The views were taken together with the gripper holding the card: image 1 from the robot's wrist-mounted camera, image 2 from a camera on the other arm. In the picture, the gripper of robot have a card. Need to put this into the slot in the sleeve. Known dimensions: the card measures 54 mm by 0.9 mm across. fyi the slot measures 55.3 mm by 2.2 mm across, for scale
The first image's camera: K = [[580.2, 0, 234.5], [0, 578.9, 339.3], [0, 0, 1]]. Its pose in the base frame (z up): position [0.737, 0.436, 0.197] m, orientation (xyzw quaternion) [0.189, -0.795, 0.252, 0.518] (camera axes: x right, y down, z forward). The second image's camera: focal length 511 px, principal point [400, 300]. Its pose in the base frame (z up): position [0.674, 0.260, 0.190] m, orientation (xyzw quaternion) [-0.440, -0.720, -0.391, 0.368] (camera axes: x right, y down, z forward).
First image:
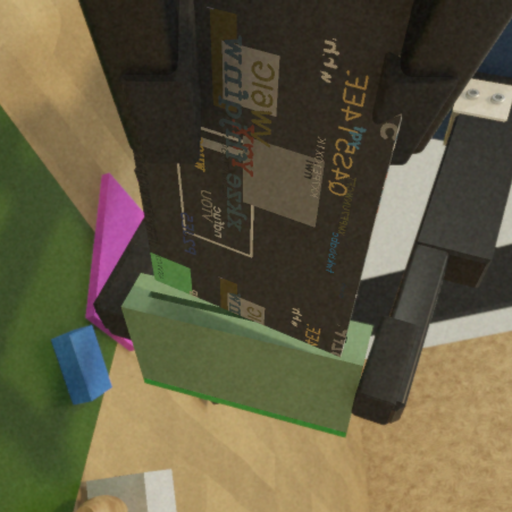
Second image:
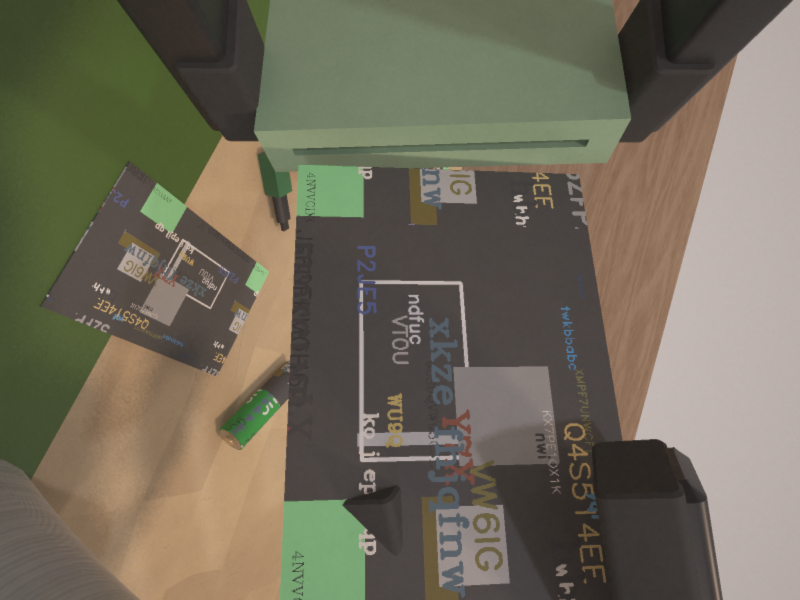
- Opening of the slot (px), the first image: [244, 316]
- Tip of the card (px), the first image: [243, 316]
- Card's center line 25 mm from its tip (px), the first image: [244, 246]
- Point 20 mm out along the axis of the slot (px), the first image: [241, 263]
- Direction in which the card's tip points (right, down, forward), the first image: [0.00, 0.59, 0.81]
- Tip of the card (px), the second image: [442, 170]
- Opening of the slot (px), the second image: [437, 147]
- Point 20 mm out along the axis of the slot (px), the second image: [439, 244]
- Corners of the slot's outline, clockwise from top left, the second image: [292, 148], [588, 139], [585, 146], [295, 155]
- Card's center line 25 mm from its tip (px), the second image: [450, 293]
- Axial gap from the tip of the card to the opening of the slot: 0.3 cm
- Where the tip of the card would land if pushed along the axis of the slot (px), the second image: [442, 155]
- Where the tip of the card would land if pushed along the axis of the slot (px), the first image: [244, 323]
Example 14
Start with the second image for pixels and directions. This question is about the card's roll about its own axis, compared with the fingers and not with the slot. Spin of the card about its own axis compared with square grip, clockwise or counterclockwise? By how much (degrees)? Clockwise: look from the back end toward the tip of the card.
28° clockwise
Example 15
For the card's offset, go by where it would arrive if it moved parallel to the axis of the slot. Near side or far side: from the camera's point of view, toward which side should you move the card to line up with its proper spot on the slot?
Near side
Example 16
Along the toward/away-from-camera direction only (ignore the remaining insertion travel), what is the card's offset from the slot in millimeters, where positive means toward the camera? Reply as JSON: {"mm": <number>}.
{"mm": -3}
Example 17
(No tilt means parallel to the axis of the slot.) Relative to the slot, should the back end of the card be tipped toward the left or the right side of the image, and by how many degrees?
Toward the left side, 2 degrees
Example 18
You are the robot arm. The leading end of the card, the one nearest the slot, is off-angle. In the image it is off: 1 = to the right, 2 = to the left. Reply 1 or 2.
2
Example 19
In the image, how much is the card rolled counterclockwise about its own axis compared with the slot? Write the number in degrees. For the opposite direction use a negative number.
-10
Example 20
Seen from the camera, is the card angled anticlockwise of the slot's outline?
No
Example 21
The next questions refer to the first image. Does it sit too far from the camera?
No.
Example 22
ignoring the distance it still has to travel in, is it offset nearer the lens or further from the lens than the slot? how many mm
nearer the lens, 3 mm
